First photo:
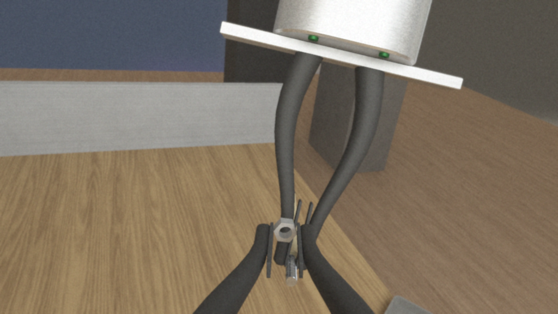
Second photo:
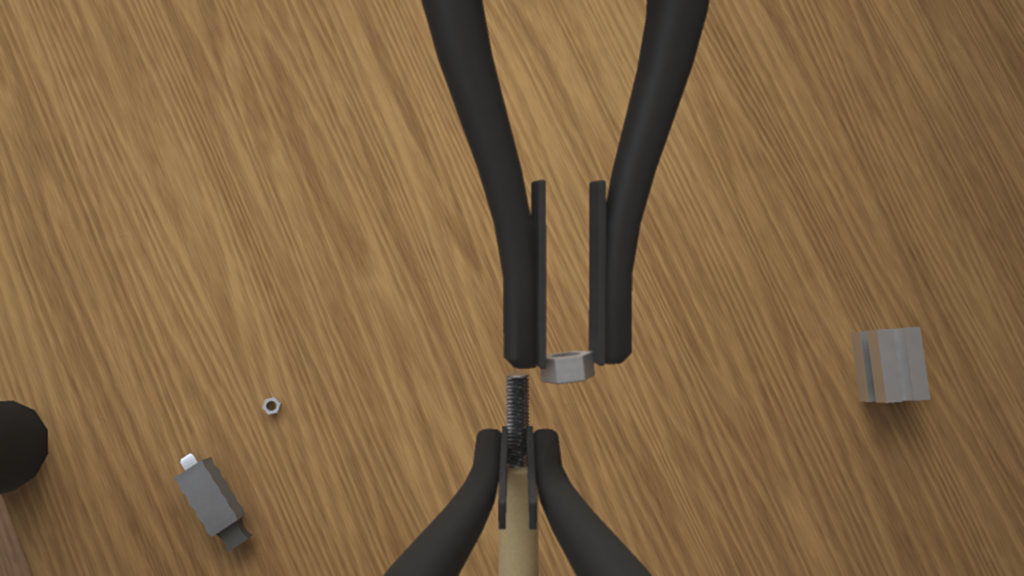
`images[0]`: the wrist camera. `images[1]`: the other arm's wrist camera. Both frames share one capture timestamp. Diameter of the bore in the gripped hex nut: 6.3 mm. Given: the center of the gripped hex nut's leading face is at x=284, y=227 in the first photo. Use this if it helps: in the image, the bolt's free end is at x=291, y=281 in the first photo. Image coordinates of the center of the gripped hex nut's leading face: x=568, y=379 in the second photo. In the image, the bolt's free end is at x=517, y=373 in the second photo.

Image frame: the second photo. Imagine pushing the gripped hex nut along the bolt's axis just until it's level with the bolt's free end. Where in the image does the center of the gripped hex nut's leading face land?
x=568, y=405
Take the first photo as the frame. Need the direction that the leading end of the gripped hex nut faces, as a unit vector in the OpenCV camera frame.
[-0.07, -0.33, 0.94]
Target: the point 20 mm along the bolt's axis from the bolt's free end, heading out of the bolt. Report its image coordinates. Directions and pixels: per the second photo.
x=516, y=293
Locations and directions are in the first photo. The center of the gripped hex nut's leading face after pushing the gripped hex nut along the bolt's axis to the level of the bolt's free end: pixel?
x=284, y=222
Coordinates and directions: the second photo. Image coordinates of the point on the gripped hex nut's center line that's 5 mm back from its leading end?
x=565, y=355
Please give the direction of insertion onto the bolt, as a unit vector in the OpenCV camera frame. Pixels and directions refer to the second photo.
[0.01, 1.00, 0.09]
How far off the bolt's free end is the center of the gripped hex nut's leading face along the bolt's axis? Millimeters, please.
5.5 mm
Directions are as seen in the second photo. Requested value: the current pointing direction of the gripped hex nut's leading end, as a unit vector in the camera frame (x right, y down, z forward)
[0.11, 0.99, 0.02]
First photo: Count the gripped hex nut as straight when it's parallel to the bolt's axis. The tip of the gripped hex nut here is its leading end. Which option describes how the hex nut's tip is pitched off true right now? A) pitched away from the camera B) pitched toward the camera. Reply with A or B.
B
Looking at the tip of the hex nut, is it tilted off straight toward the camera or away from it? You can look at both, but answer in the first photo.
Toward
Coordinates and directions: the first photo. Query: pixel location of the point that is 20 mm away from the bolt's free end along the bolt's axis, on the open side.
x=291, y=306
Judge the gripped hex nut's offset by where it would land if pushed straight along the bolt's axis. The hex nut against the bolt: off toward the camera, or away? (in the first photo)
toward the camera
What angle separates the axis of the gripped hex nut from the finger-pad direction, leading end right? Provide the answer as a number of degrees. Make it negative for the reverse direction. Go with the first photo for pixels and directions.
-5
